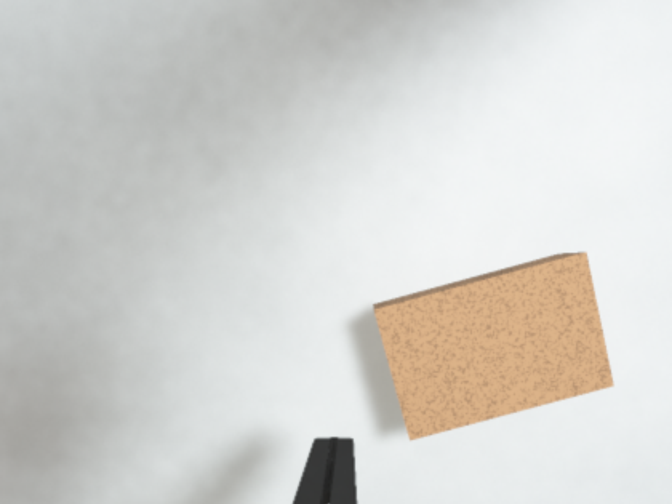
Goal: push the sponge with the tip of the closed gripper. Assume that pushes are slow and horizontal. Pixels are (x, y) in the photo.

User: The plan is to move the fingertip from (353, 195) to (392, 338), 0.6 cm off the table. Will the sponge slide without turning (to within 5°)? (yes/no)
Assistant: no
